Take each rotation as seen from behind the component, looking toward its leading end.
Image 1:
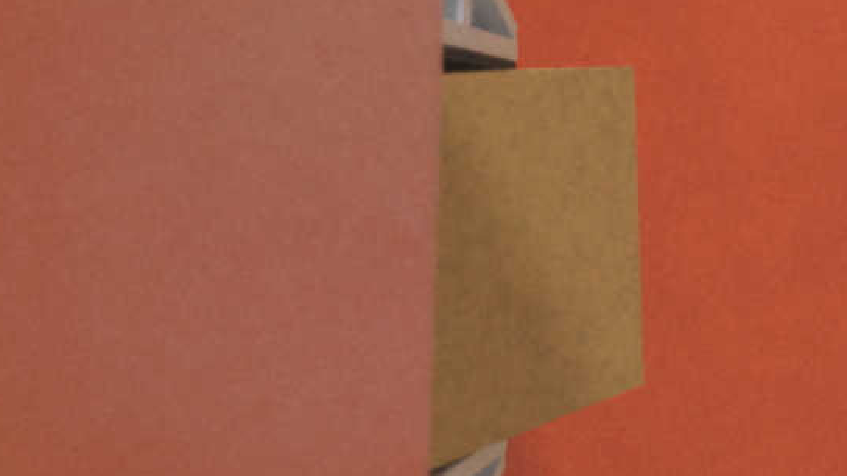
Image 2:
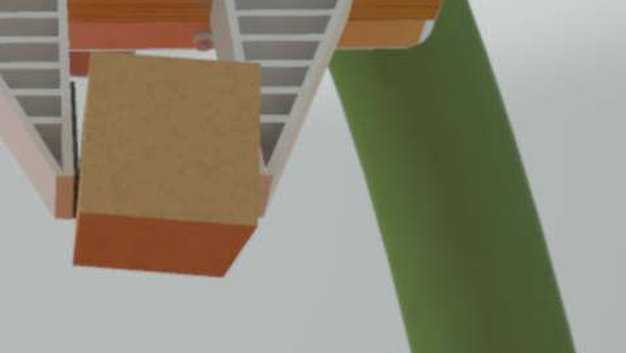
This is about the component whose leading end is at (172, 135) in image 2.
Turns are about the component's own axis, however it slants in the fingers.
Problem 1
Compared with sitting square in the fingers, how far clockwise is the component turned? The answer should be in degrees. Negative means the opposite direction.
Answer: -5
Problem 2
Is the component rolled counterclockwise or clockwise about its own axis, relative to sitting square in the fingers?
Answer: Counterclockwise
